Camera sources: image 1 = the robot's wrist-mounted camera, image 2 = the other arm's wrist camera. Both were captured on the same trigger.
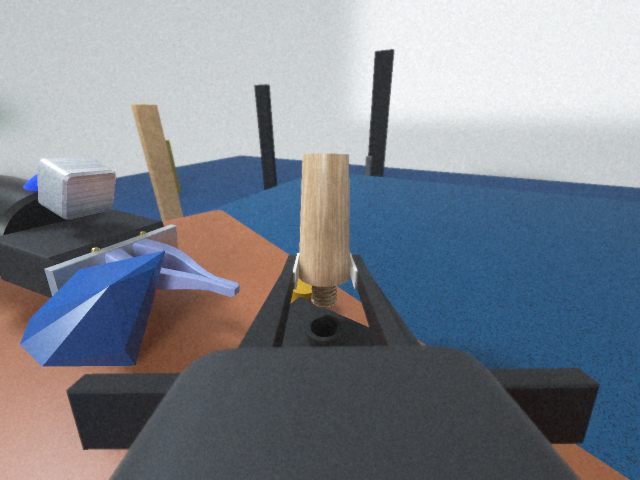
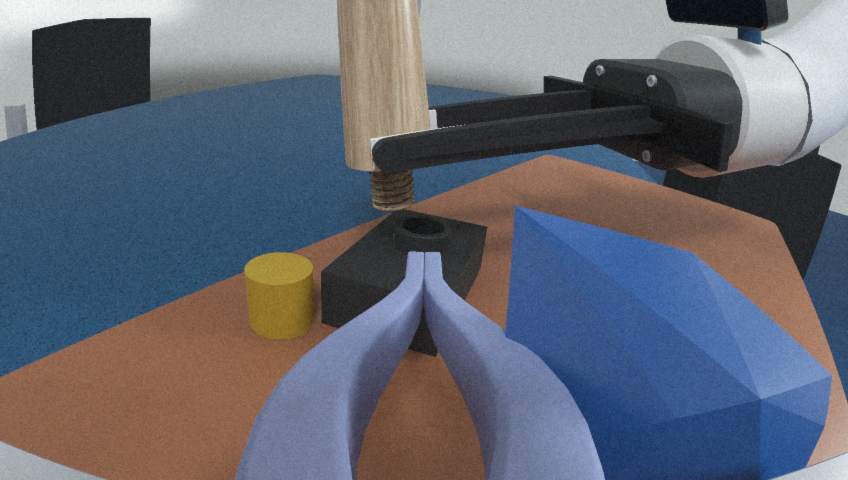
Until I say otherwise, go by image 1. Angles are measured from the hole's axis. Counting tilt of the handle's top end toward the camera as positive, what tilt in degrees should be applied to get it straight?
9°
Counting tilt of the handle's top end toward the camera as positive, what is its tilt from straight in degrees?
-9°
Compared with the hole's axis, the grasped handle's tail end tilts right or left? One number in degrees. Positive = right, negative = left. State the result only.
1
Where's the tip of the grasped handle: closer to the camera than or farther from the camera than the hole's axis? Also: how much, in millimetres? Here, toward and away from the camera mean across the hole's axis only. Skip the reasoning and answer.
Farther, 12.1 mm
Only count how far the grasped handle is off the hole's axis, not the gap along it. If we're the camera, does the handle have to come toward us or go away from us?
toward us
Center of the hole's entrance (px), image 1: [324, 326]
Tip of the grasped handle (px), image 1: [323, 301]
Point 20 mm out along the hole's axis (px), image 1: [324, 299]
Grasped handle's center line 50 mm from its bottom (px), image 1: [324, 222]
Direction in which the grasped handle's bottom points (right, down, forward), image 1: [-0.01, 0.96, 0.27]
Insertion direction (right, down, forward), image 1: [0.01, 0.91, 0.42]
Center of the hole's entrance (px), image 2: [423, 225]
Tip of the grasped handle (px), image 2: [393, 203]
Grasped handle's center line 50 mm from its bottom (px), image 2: [381, 64]
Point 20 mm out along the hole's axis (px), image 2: [428, 175]
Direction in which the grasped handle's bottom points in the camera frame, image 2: [0.06, 0.90, 0.43]
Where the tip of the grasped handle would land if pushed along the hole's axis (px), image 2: [391, 226]
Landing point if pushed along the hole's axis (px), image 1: [324, 313]
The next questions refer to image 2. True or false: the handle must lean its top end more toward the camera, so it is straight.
False
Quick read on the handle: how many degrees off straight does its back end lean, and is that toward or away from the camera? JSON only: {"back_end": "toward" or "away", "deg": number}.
{"back_end": "toward", "deg": 2}
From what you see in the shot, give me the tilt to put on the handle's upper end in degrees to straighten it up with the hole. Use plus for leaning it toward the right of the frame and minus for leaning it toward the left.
9°
